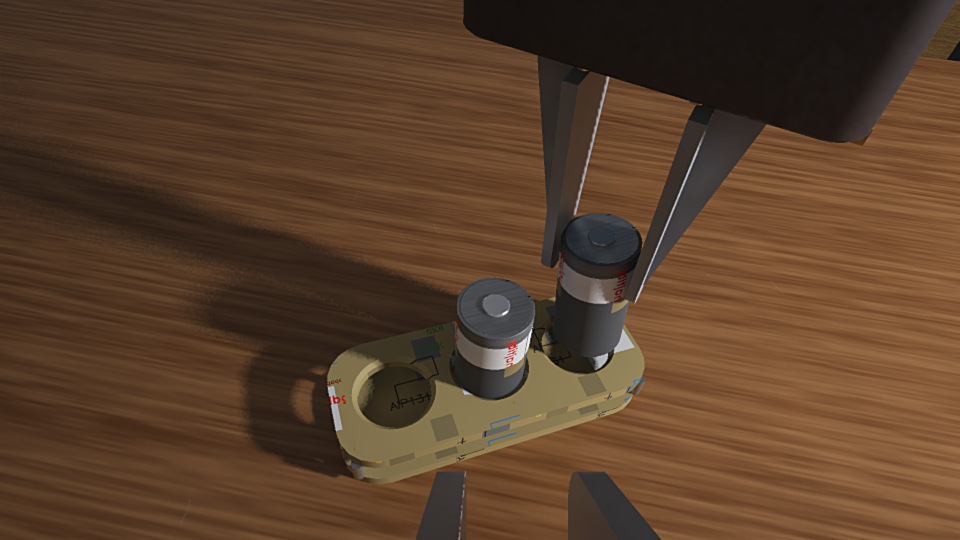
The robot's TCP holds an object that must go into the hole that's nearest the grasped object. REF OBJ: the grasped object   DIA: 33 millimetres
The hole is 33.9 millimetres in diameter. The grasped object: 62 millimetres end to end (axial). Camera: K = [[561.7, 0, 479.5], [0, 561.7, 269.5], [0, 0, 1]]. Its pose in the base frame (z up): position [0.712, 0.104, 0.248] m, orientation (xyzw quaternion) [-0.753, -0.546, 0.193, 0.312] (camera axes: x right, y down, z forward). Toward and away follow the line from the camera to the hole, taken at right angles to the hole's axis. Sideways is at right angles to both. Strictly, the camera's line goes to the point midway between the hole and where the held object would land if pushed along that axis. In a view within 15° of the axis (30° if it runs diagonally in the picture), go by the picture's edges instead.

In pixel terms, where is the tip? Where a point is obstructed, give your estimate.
(586, 329)

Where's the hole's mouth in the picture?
(576, 341)

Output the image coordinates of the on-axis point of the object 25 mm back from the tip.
(592, 296)

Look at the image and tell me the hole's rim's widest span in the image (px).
70

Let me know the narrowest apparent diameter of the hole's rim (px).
54

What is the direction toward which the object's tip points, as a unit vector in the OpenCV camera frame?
[0.04, 0.70, 0.72]

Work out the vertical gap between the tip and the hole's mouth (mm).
7

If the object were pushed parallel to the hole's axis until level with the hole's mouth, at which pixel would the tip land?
(584, 338)

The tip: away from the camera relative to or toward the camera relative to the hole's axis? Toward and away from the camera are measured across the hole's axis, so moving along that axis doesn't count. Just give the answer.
Away

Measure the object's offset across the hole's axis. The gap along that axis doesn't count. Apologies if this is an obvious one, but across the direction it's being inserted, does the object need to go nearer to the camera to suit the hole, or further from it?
nearer

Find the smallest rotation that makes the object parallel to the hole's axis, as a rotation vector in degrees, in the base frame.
[-4, 3, 0]

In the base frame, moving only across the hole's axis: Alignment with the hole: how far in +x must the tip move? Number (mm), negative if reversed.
1

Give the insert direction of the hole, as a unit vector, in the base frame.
[0.00, 0.00, -1.00]

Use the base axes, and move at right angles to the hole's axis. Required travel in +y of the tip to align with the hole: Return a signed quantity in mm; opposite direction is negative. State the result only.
-5

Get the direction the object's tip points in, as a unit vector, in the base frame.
[0.05, 0.07, -1.00]

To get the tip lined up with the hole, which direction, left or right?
Left

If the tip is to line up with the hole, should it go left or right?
Left

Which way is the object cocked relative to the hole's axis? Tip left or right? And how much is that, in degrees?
5 deg right
